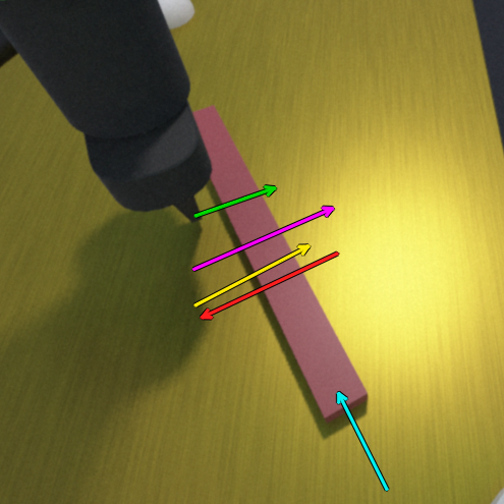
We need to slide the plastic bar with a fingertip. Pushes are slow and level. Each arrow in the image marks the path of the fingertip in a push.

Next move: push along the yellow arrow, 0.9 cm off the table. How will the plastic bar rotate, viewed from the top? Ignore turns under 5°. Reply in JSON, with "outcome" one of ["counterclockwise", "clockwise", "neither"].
{"outcome": "counterclockwise"}
